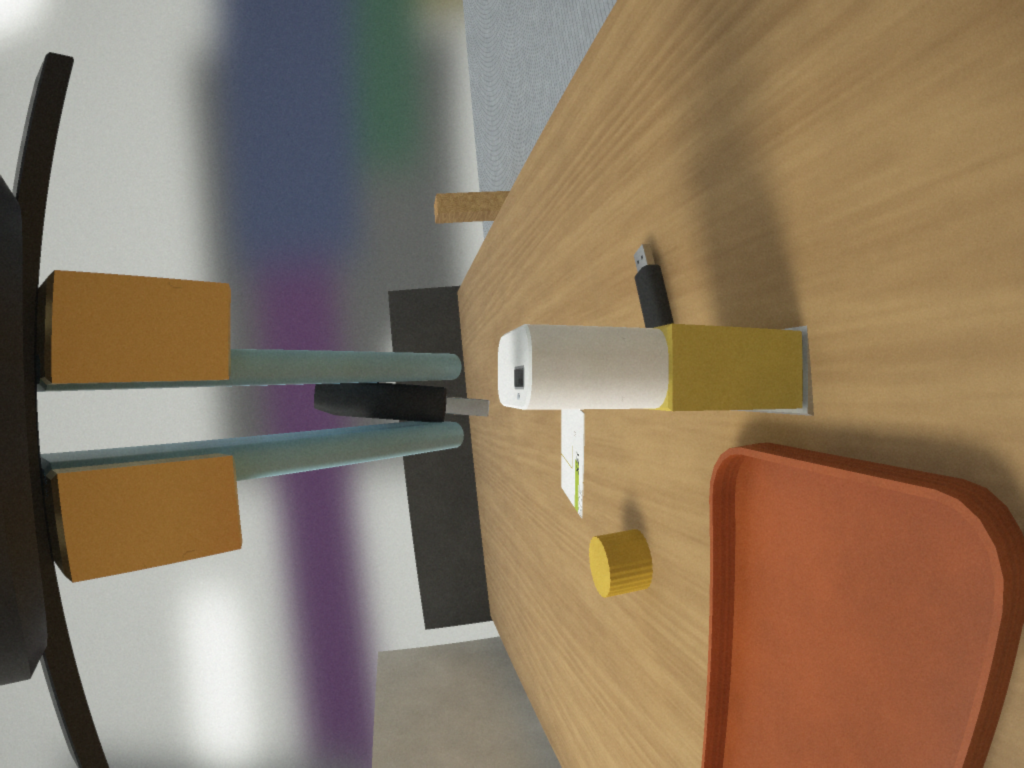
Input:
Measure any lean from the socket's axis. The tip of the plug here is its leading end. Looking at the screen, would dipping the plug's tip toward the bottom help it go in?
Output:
No
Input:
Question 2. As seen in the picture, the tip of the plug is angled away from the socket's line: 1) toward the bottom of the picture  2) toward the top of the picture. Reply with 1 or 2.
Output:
1
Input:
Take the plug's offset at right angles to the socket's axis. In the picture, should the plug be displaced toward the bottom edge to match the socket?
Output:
No
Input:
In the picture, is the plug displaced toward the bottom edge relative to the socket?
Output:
Yes
